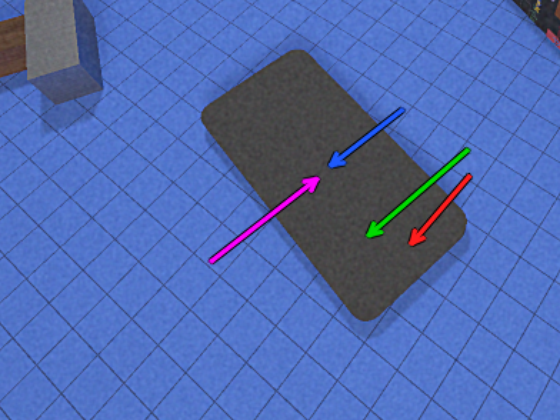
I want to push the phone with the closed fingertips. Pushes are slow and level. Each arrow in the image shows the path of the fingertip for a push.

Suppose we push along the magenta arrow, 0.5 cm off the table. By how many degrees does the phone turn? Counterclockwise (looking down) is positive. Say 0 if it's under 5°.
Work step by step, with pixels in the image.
The push goes from [211, 261] to [316, 179].
In the image, it goes mostly right.
The center of mass is at [327, 167].
The push's line passes through the center of mass.
Pushing right, through the center of mass, slides it with almost no turn.
Answer: 0
